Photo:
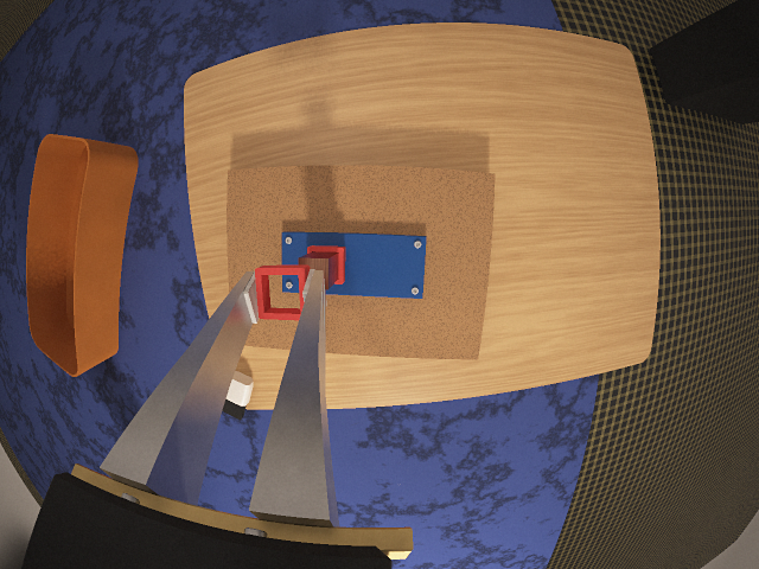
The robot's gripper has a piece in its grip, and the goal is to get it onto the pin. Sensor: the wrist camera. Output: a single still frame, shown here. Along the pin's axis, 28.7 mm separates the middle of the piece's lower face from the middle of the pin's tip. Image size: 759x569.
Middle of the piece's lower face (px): (286,290)
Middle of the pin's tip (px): (313,273)
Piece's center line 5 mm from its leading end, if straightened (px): (283,292)
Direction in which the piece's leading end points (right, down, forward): [0.06, -0.22, 0.97]
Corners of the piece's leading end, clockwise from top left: (262,265), (310,264), (312,315), (265,313)
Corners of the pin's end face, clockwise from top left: (298,257), (328,258), (328,289), (298,288)
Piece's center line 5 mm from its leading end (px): (283,292)
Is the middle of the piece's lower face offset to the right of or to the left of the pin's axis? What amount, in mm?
Left, 5.8 mm
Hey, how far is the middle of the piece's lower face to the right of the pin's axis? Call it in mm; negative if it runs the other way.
-5.8
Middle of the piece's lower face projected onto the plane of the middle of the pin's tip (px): (303,278)
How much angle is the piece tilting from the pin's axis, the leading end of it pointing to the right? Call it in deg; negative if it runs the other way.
0
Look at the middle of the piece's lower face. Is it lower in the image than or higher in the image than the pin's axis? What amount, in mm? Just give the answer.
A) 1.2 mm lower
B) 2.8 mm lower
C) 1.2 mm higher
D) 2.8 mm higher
B
